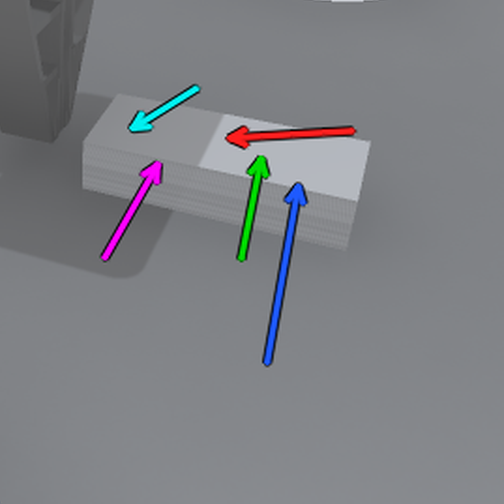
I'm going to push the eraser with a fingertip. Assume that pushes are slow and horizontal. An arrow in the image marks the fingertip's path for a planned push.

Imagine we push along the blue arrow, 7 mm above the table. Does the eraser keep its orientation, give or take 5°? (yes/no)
no

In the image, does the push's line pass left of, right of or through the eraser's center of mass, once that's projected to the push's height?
Right of it

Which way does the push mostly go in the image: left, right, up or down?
up

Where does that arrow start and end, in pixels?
From (267, 362) to (298, 186)
